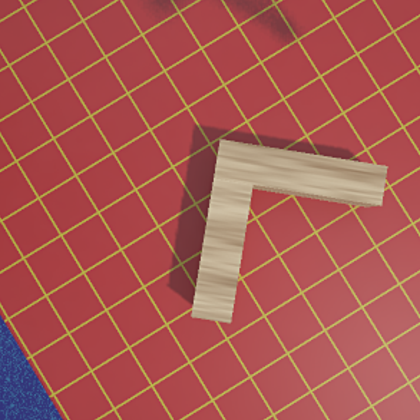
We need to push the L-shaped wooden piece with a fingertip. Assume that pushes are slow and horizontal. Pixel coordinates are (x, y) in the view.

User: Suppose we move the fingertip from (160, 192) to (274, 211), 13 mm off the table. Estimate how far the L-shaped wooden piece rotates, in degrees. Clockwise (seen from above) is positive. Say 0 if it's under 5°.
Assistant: 0
